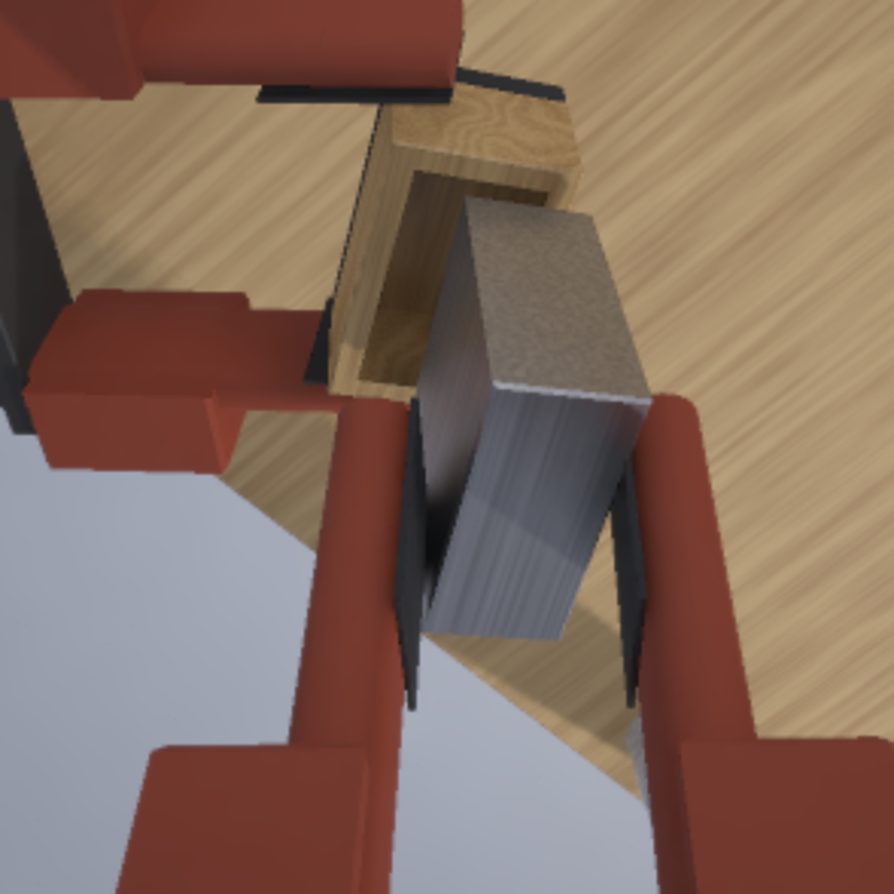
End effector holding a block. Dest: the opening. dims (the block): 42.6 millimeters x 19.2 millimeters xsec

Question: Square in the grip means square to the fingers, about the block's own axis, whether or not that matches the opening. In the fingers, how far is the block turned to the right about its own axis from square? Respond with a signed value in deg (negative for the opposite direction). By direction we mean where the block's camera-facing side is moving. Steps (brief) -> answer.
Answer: Across its leading end, its midline runs from x=437, y=312 to x=552, y=326
Square in the fingers, that would run from x=436, y=324 to x=554, y=314
So it's rolled about 14° to the right
So: 14
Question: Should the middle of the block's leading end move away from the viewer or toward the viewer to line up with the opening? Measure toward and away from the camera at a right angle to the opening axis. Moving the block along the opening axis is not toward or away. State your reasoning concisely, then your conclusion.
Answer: Leading end at x=495, y=319, opening at x=447, y=291
Gap along the axis ≈ 4.7 mm
Pushed straight in, it lands at x=493, y=298
Its miss has a component of 11.5 px away from the viewer
Scale that way ≈ 4.73 px/mm
Offset = 11.5 / 4.73 = 2.4 mm
So: Toward
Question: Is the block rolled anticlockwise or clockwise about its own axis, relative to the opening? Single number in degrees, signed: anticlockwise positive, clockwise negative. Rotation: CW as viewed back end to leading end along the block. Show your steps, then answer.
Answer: Across its leading end, its midline runs from x=437, y=312 to x=552, y=326
Matched to the opening, that would run from x=438, y=311 to x=551, y=327
So it's rolled about 1° anticlockwise
So: 1
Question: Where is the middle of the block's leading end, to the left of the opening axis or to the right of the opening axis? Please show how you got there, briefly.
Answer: Leading end at x=495, y=319, opening at x=447, y=291
Gap along the axis ≈ 4.7 mm
Pushed straight in, it lands at x=493, y=298
Its miss has a component of 44.7 px to the right
Scale that way ≈ 6.37 px/mm
Offset = 44.7 / 6.37 = 7.0 mm
So: Right
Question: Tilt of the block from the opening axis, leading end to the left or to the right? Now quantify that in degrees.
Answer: 1° left
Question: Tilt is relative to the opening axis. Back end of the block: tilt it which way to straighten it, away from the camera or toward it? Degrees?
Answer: Away from the camera, 6°
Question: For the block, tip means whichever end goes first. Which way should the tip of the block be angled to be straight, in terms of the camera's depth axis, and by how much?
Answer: Toward the camera, 6°
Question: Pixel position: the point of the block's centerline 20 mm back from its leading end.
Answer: x=510, y=406
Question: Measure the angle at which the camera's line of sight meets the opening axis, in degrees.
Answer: 42
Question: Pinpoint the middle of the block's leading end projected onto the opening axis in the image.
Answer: x=449, y=312
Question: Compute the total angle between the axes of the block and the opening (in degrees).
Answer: 6
